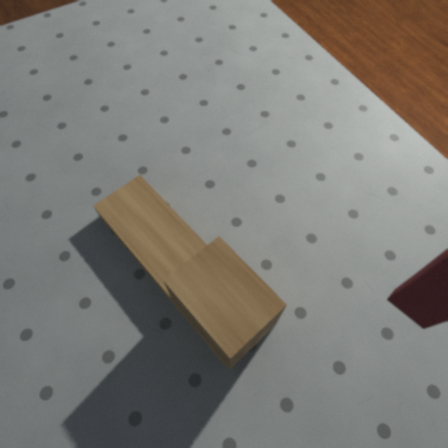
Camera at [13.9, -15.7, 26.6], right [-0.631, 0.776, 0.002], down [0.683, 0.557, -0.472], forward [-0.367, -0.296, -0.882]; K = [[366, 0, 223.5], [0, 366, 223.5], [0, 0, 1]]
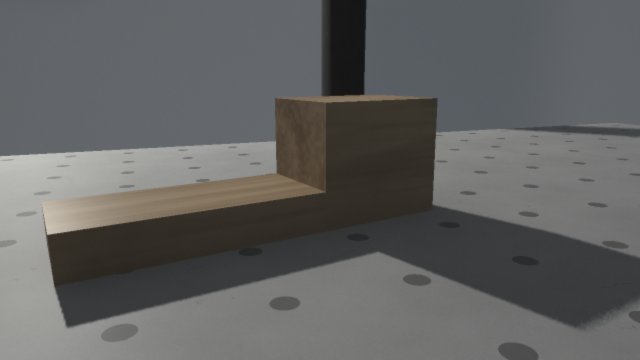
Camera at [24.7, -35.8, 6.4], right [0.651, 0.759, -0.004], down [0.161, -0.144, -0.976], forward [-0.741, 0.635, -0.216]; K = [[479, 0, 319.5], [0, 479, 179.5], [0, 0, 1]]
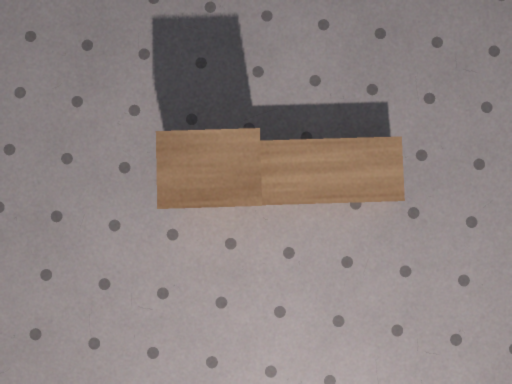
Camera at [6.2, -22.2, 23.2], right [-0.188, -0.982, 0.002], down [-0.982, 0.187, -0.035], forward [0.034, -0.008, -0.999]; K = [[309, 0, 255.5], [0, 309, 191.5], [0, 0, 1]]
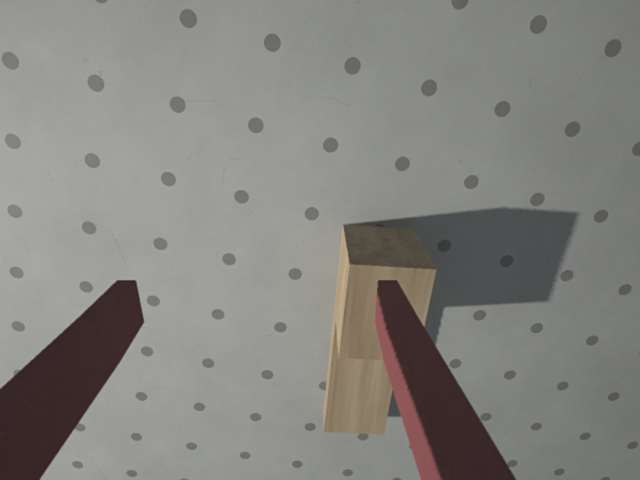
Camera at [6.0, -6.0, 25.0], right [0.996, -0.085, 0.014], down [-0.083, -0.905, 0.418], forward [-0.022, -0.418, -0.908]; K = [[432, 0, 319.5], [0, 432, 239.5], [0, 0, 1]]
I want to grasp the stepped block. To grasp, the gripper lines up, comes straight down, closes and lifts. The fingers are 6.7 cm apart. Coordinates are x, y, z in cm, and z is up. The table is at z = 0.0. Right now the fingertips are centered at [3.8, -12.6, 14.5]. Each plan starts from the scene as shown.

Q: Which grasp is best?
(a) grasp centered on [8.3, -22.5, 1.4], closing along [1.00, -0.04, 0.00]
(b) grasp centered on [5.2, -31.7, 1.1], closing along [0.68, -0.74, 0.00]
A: (a)

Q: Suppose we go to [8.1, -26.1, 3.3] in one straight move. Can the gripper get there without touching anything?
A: Yes

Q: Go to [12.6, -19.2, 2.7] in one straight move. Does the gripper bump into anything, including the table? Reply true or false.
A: true

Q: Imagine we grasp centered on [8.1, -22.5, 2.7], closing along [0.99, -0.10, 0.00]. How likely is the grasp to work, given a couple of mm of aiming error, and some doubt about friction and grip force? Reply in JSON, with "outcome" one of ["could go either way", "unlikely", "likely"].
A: {"outcome": "likely"}

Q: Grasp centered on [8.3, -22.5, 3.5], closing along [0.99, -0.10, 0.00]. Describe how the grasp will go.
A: It's held firmly, and lifts cleanly.

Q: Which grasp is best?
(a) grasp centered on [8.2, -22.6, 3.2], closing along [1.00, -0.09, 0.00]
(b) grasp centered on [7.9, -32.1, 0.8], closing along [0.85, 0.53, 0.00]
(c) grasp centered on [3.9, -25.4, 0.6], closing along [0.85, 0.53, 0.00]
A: (a)
